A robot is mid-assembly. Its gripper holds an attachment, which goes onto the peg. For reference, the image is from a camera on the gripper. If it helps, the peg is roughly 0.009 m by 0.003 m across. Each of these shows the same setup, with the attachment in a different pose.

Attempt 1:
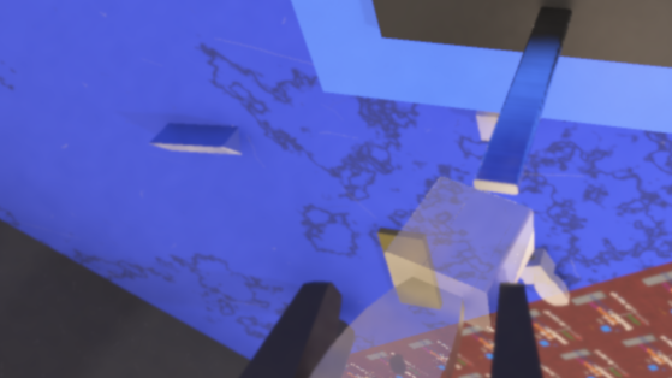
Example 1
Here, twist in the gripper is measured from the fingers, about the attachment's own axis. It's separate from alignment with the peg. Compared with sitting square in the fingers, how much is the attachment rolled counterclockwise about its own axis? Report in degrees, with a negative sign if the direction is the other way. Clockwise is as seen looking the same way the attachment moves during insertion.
0

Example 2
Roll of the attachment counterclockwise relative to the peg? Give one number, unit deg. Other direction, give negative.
-2

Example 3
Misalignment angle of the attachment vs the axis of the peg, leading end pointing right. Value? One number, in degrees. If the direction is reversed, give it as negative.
12
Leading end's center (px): (487, 213)
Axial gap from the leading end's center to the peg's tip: 6.3 mm

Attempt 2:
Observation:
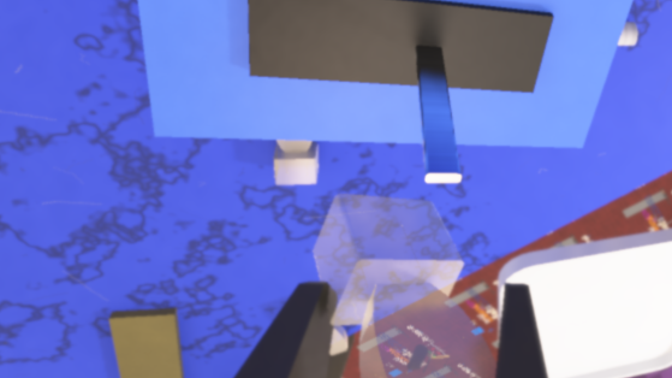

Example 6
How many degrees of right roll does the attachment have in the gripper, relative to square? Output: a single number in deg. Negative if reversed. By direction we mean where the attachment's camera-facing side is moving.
28

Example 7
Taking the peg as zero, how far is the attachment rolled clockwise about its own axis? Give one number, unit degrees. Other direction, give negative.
16

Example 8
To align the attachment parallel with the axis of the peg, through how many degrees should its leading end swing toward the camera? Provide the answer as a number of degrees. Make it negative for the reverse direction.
6

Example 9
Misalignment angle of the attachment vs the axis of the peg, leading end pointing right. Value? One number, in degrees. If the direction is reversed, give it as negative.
-14
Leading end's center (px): (375, 225)
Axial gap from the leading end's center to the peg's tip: 32.6 mm

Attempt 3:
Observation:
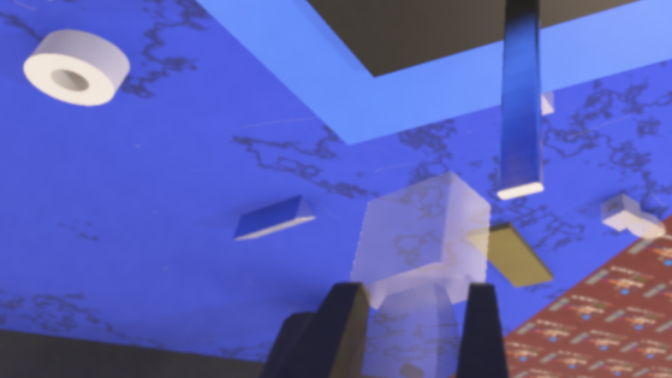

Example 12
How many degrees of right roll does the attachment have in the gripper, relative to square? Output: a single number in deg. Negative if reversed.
-30

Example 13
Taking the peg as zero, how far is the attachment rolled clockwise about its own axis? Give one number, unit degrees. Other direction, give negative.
-9

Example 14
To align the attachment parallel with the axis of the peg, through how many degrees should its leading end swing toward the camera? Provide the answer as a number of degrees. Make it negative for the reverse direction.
2

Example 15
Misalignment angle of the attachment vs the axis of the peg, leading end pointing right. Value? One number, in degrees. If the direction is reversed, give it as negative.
1
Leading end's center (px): (430, 203)
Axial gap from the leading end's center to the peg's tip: 2.4 mm
